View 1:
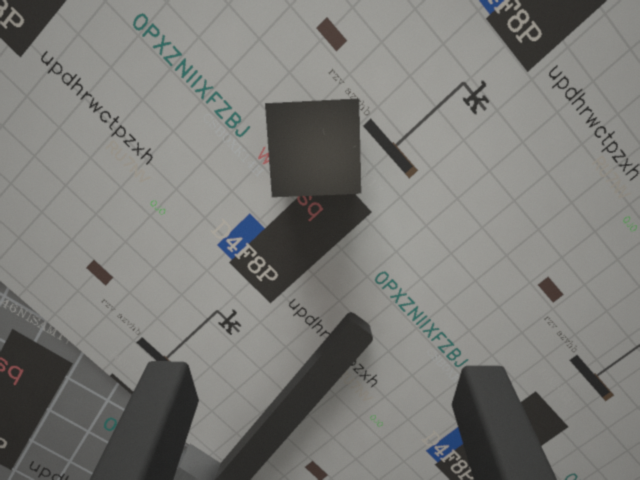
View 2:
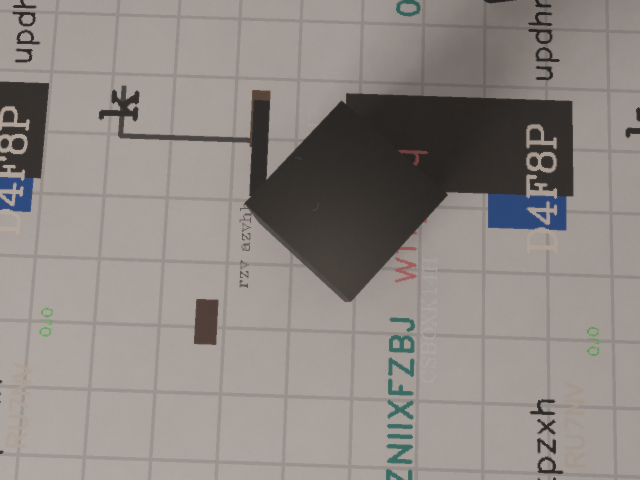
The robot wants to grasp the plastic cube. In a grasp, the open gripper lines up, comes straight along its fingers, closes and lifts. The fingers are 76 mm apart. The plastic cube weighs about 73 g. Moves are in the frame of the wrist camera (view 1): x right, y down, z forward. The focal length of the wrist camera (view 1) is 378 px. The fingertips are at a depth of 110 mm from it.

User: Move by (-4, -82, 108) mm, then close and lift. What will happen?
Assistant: It's held firmly, and lifts cleanly.

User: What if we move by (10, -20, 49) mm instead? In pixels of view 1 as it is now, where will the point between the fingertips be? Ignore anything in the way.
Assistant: (345, 291)

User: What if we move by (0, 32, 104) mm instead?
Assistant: (322, 371)

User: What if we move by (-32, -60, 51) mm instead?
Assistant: (248, 198)

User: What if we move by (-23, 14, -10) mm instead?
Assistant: (237, 454)

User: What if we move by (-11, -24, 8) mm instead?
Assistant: (289, 298)

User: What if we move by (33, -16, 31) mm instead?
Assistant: (412, 308)
